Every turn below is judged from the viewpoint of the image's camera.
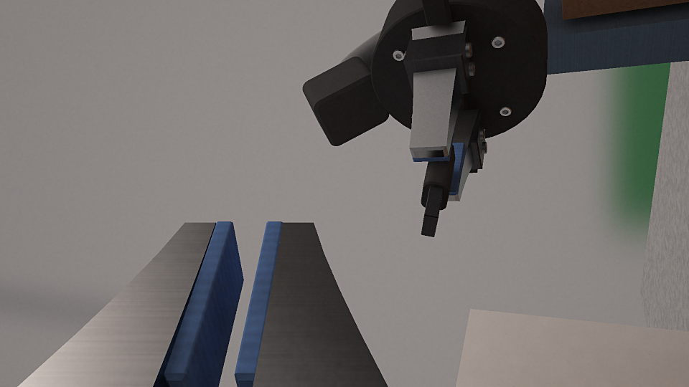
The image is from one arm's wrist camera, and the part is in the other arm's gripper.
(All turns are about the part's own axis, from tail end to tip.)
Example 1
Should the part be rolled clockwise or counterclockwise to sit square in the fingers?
Counterclockwise
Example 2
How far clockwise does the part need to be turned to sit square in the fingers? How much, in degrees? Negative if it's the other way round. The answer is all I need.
-16.9
